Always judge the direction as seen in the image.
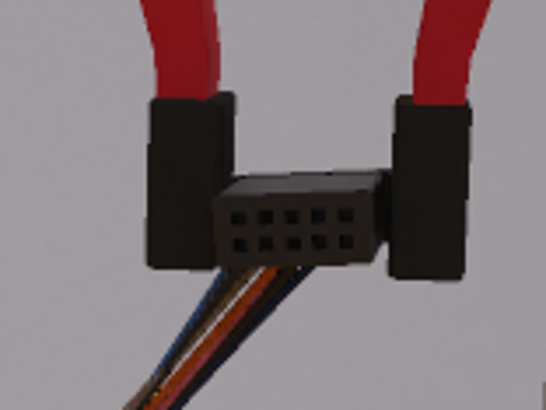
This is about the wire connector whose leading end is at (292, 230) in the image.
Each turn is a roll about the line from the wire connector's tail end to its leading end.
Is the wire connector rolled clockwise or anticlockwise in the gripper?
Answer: anticlockwise
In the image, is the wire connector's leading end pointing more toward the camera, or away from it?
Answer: toward
